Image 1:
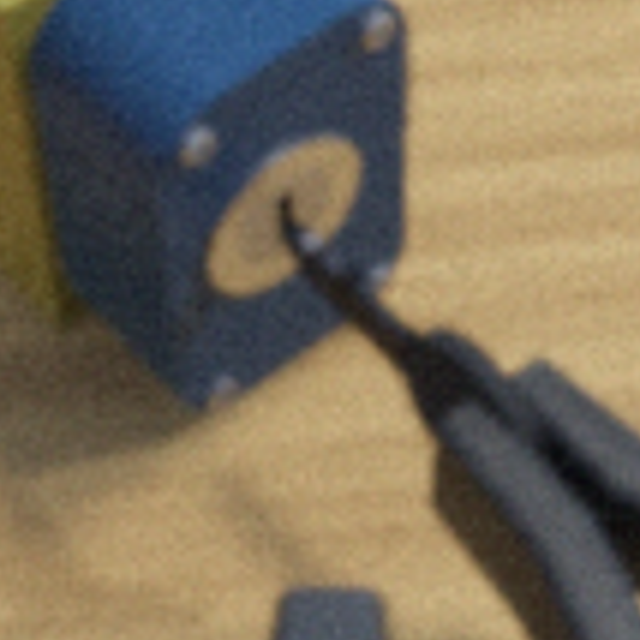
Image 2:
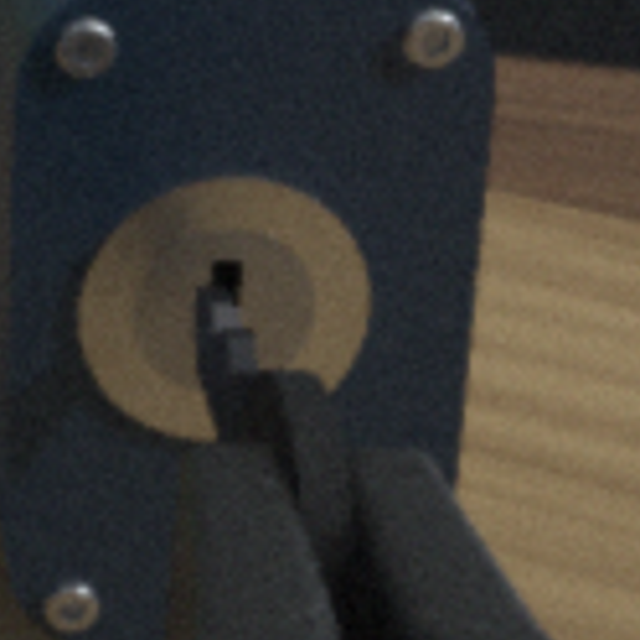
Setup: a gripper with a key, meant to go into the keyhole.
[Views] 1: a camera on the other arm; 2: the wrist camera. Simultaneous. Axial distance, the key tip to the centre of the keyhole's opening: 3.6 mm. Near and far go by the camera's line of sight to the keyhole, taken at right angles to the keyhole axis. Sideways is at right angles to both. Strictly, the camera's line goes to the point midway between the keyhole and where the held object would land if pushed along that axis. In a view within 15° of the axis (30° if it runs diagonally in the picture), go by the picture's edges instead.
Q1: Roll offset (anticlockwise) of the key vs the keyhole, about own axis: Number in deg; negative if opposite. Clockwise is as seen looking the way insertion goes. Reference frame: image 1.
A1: -2

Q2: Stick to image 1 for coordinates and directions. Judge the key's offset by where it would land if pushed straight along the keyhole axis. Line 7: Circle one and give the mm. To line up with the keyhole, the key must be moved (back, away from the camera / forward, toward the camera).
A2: Back, away from the camera, 3.4 mm

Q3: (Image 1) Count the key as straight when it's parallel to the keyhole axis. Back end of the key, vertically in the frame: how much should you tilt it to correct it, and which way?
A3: 2°, up
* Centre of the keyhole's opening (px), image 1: x=285, y=217
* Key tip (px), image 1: x=290, y=231
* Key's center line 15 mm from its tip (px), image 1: x=371, y=313
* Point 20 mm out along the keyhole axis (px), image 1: x=395, y=322
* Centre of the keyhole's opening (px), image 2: x=224, y=312
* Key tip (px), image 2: x=207, y=302
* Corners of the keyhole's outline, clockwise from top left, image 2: x=211, y=260, x=242, y=260, x=236, y=362, x=206, y=363
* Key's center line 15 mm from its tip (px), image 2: x=240, y=400
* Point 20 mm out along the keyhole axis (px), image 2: x=278, y=442
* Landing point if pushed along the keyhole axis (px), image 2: x=199, y=281
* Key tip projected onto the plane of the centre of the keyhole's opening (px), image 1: x=270, y=212
